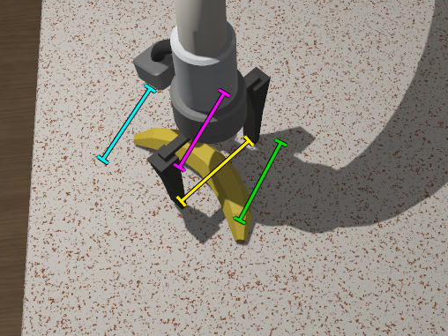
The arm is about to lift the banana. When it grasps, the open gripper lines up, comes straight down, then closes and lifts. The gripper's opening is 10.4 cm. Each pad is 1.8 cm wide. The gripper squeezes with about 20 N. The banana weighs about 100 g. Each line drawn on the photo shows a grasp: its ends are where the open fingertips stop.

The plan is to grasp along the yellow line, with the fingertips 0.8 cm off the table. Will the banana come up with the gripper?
Yes
